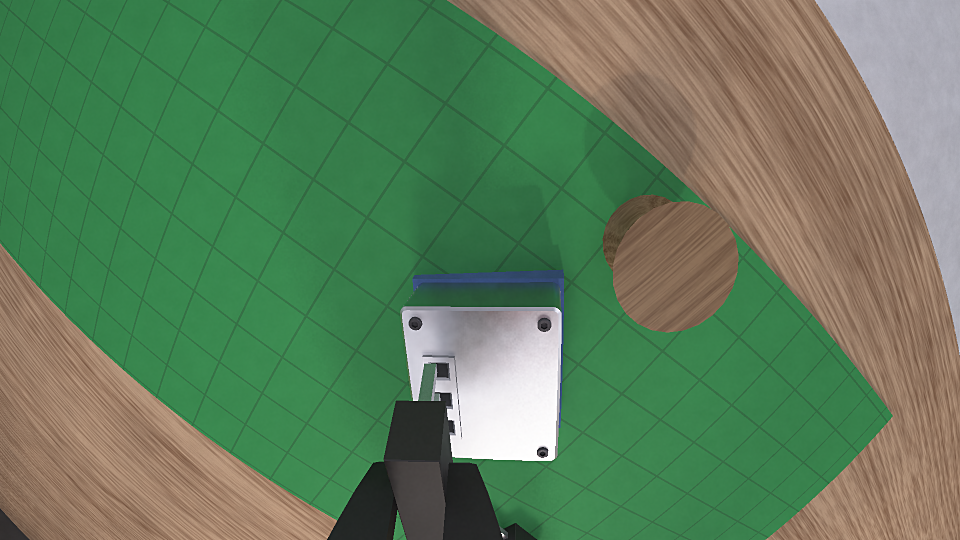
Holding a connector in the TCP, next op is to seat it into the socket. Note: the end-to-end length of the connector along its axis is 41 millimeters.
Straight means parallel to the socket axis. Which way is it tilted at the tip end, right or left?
left
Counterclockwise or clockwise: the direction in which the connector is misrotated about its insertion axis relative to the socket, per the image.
clockwise
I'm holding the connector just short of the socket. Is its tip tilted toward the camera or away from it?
Toward the camera.
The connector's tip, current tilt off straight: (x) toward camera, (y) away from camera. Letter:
x
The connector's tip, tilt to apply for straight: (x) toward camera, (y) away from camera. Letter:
y
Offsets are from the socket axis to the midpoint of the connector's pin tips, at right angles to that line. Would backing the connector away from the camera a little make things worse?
No
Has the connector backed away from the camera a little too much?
No
